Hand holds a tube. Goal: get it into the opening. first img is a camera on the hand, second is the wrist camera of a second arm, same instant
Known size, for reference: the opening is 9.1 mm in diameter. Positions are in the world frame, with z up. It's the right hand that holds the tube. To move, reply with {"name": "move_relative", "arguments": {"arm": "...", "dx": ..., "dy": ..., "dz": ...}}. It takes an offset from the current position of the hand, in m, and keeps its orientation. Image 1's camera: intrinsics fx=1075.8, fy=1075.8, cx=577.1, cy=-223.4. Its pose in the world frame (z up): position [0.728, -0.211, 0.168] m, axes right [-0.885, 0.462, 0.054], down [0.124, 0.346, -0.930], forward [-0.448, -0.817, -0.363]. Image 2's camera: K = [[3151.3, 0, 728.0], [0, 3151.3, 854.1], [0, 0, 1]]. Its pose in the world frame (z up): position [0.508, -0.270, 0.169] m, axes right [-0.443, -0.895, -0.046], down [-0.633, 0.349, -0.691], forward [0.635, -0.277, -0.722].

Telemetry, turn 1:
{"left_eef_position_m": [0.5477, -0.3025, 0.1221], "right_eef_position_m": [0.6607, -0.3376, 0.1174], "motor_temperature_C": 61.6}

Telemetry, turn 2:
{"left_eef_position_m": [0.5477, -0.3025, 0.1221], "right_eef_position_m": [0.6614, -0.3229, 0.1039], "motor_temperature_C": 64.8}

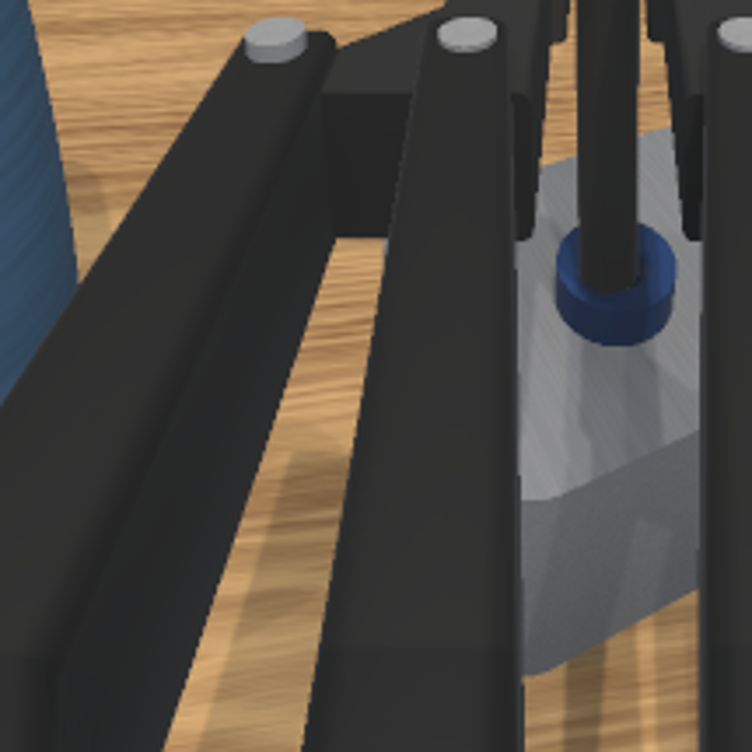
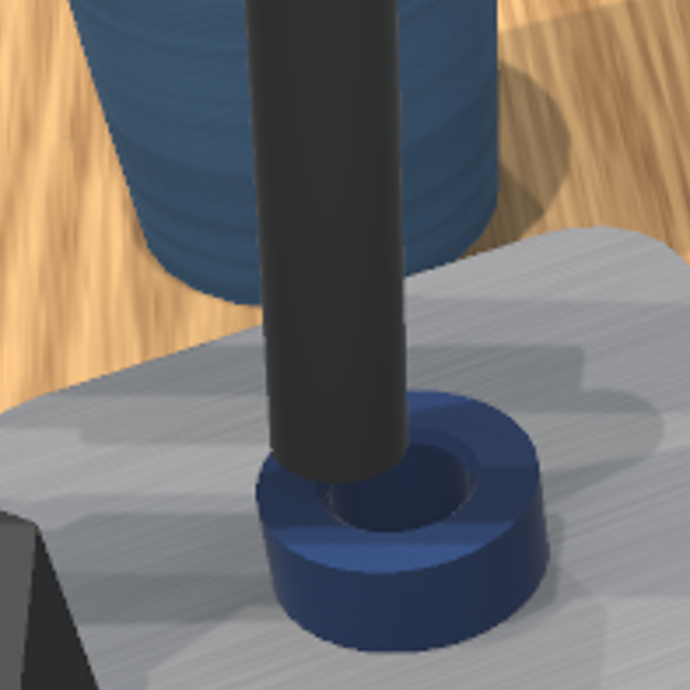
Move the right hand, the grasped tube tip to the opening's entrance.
{"name": "move_relative", "arguments": {"arm": "right", "dx": -0.0030, "dy": -0.0026, "dz": -0.0018}}
